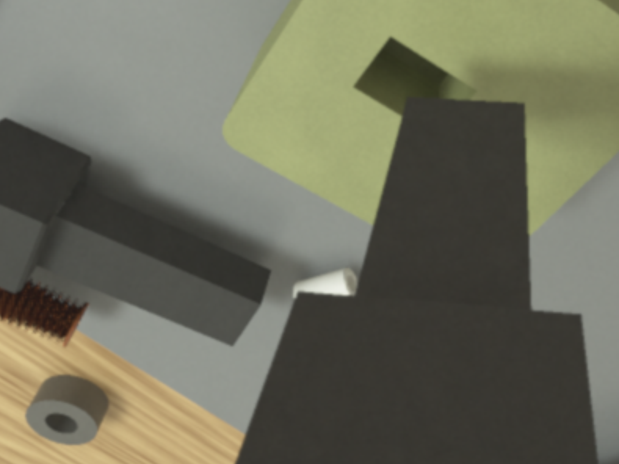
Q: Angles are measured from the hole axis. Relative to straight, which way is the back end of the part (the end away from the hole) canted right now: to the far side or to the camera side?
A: Camera side

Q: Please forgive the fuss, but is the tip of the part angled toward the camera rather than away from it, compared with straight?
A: No

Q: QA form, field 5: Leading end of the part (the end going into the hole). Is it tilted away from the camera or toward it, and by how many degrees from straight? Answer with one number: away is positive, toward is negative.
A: 3.2°

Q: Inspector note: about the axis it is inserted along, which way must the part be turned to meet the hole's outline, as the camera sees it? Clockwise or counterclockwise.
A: clockwise

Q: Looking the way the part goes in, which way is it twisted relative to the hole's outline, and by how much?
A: Counterclockwise, 34.6°

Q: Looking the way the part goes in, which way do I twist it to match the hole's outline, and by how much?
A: Clockwise, 34.6°

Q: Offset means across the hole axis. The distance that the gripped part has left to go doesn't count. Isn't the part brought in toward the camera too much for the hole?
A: Yes

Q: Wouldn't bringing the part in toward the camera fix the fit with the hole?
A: No

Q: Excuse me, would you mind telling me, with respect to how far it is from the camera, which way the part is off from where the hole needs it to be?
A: Too near the camera

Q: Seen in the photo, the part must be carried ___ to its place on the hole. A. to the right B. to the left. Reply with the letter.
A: B

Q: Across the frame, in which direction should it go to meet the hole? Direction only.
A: left

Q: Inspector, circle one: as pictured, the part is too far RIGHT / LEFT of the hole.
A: Right

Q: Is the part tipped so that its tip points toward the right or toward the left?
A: Its tip points toward the right.

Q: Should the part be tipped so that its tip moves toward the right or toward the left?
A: Its tip should move toward the left.

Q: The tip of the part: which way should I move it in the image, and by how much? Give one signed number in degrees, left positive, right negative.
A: 3.8°
